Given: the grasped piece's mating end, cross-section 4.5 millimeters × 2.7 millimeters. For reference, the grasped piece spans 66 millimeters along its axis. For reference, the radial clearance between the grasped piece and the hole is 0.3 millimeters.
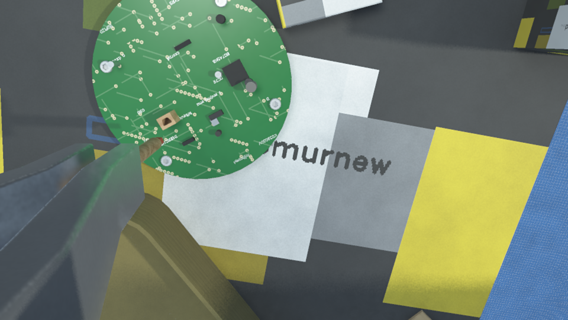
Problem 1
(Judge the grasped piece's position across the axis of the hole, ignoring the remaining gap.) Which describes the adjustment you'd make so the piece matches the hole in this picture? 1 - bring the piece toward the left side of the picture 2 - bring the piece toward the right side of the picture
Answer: 1
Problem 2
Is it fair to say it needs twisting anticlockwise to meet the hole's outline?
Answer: Yes
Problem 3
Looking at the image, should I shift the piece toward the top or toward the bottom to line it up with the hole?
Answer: Shift it toward the top of the image.
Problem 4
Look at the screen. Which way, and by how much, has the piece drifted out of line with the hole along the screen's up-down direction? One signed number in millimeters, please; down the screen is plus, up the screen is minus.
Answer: +5 mm
